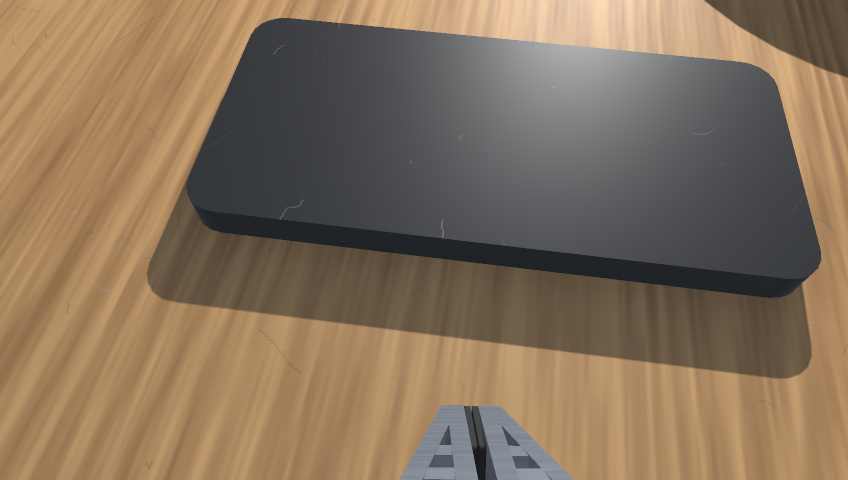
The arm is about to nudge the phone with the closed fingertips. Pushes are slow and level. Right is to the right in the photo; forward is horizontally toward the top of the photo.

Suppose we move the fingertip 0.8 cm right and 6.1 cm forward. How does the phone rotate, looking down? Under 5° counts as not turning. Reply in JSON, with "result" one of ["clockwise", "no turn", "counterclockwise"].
{"result": "no turn"}

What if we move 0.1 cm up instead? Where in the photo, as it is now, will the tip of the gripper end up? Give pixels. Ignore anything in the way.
[470, 436]

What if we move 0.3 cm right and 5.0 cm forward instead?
[475, 223]
